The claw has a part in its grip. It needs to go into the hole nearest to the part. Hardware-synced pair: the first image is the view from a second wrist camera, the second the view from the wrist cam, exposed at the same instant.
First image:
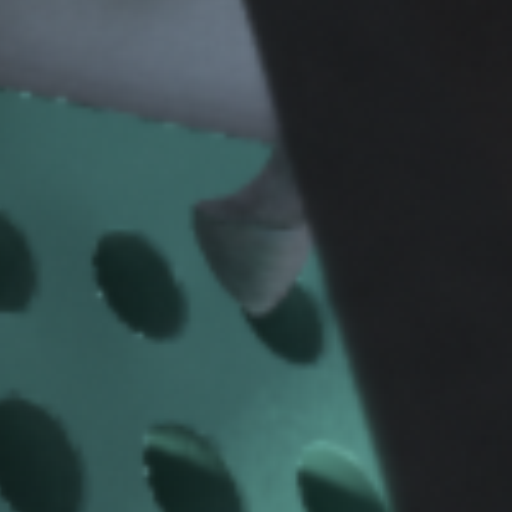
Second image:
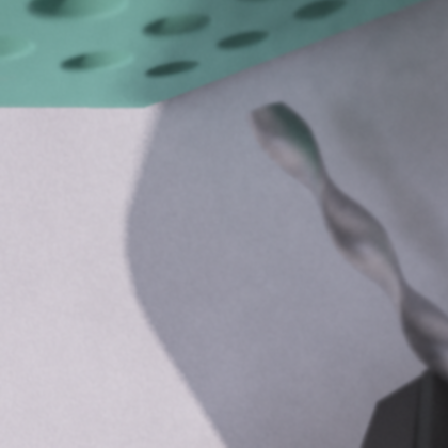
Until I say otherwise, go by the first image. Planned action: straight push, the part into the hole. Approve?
Not yet. Swing the part's tail end 9° down in the image and 17° farther from the camera, pivoting on its leading end. Move the part 1 mm up in the image and 1 mm farther from the camera. Then slide it straight in.
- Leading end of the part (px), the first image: (228, 260)
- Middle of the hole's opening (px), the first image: (140, 282)
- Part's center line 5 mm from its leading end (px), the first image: (265, 213)
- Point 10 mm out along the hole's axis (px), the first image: (275, 203)
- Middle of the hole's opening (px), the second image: (244, 41)
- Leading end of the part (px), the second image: (265, 109)
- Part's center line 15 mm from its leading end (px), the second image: (362, 241)
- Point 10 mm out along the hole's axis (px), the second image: (279, 143)
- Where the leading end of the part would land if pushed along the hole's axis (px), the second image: (241, 36)
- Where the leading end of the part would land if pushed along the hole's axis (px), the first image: (137, 312)
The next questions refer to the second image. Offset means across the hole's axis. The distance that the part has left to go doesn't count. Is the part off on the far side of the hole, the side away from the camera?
No
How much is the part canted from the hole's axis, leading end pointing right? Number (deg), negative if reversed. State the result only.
-17
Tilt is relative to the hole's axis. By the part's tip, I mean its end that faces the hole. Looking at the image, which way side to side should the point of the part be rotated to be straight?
Right
